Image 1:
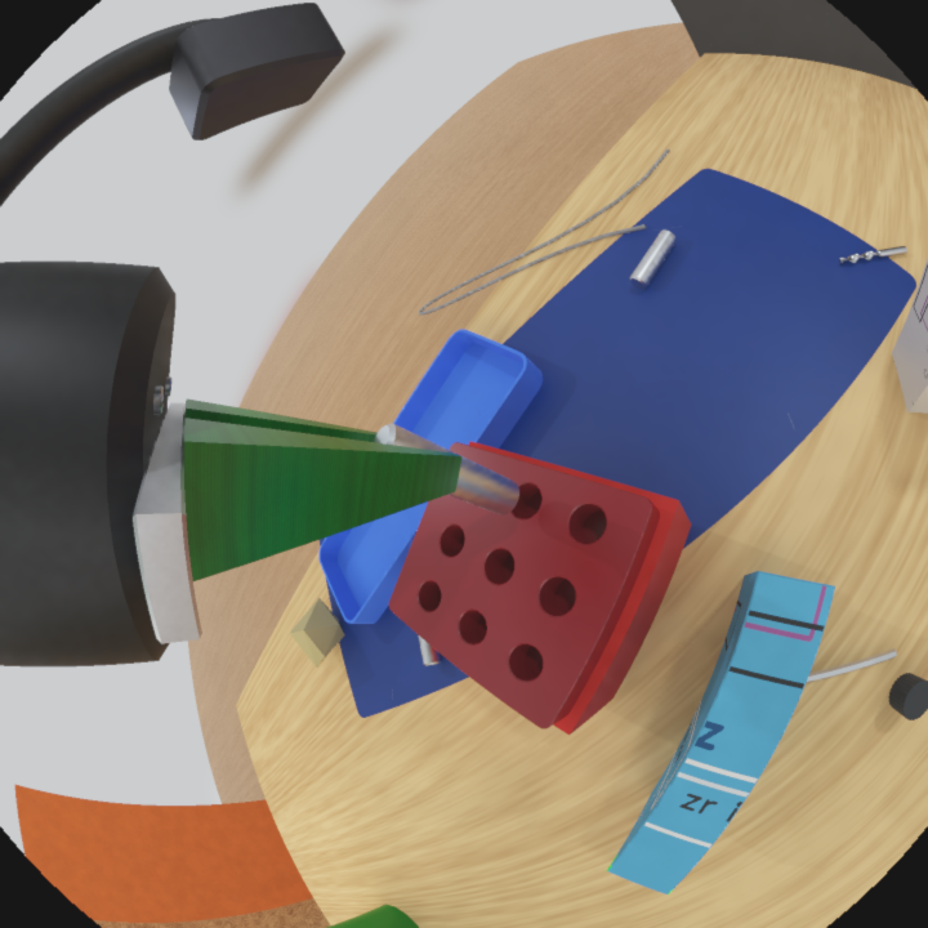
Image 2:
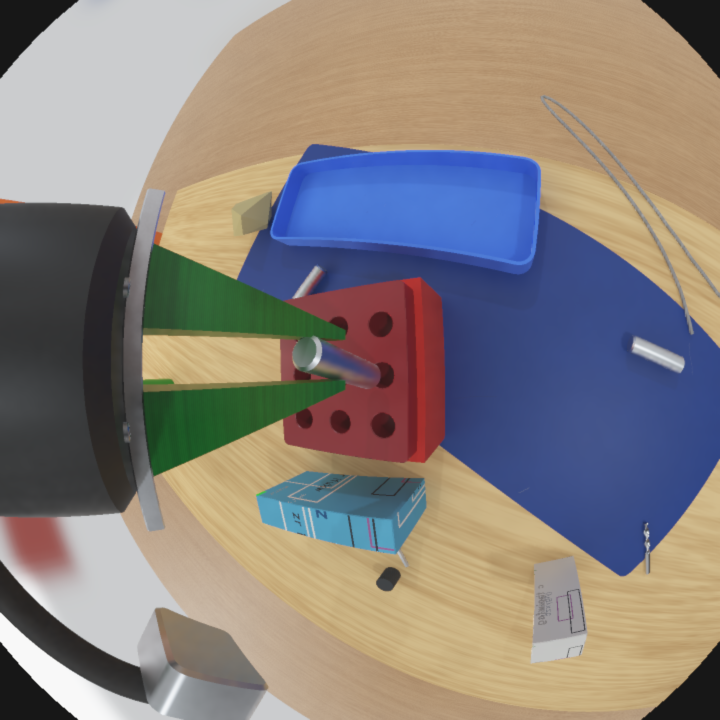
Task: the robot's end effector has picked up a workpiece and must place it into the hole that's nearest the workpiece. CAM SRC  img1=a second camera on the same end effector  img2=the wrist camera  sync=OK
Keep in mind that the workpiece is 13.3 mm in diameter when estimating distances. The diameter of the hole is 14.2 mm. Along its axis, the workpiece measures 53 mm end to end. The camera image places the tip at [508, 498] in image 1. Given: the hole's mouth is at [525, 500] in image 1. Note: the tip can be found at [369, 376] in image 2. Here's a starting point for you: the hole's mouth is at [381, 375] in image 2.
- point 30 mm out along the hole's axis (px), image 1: [478, 480]
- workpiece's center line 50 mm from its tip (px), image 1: [389, 447]
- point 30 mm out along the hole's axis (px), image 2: [354, 378]
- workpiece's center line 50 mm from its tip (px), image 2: [310, 354]
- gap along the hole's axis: 11.1 mm
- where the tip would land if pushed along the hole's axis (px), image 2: [378, 375]
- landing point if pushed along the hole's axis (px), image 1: [523, 504]

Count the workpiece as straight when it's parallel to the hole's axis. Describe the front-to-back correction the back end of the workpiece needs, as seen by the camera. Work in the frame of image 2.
Leaning away from the camera

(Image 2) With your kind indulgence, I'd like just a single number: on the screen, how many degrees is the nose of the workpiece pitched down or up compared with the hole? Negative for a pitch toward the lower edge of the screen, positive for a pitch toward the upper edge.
-12°

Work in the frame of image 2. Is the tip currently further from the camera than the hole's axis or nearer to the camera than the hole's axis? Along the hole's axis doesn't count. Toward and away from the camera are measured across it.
further

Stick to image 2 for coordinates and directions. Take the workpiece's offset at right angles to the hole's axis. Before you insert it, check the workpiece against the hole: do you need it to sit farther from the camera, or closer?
Closer

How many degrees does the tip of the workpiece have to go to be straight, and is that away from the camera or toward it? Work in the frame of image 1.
12°, away from the camera
